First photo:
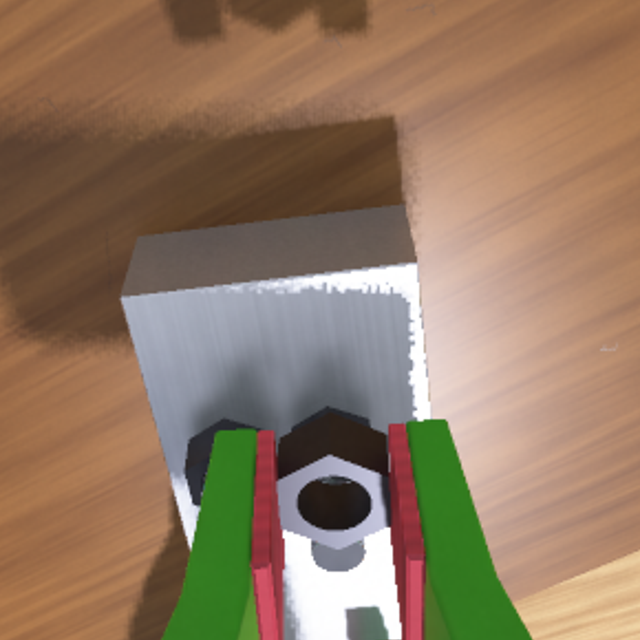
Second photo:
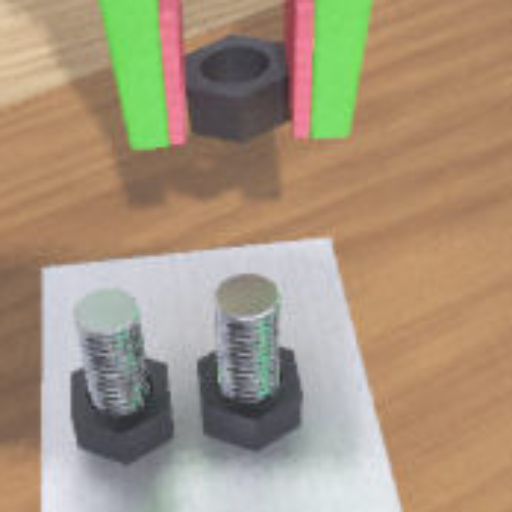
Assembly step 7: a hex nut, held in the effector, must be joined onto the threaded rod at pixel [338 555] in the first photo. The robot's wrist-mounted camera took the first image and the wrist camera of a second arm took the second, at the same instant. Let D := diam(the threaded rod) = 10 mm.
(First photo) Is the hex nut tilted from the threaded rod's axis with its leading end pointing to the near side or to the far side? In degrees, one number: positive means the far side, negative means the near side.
1

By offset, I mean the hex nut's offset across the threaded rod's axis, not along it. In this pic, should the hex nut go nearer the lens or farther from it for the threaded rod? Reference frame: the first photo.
Farther

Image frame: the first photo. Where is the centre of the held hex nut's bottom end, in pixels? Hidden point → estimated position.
(334, 458)

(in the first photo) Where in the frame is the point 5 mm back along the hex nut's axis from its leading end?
(334, 484)

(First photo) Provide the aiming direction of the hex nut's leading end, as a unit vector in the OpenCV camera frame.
[0.03, -0.41, 0.91]

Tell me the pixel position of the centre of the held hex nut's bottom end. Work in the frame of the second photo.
(238, 111)

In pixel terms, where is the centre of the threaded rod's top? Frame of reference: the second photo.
(246, 294)

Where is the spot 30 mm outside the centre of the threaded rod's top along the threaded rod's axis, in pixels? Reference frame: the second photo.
(243, 124)

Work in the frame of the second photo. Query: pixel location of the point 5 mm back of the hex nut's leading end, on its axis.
(236, 84)

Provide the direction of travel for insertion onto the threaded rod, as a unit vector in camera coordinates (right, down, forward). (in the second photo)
[0.08, 0.64, 0.76]

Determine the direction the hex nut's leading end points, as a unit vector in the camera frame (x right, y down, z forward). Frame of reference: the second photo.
[0.13, 0.66, 0.74]

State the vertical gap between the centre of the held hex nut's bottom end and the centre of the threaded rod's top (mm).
8.9 mm

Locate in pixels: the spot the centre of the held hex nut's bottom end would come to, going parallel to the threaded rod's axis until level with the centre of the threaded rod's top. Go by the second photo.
(239, 156)

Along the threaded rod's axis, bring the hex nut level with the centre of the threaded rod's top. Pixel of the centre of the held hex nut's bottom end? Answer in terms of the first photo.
(332, 414)

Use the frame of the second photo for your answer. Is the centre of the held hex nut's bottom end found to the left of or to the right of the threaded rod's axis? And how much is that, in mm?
left, 0.6 mm
